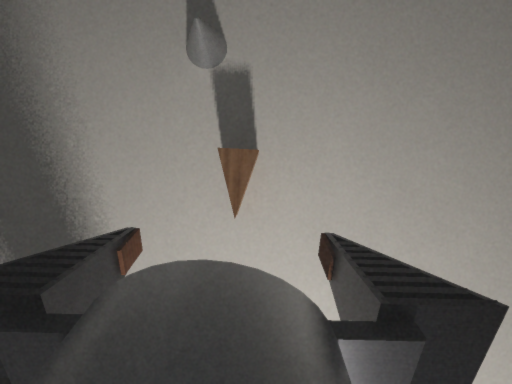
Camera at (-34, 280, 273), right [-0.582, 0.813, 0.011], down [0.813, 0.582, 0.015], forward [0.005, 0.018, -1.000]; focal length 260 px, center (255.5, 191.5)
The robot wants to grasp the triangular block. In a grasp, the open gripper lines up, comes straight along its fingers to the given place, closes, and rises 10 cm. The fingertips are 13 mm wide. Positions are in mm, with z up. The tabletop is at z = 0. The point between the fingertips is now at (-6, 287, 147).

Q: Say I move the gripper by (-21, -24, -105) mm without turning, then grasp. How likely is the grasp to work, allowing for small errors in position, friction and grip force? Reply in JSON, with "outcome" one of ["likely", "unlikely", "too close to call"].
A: {"outcome": "unlikely"}
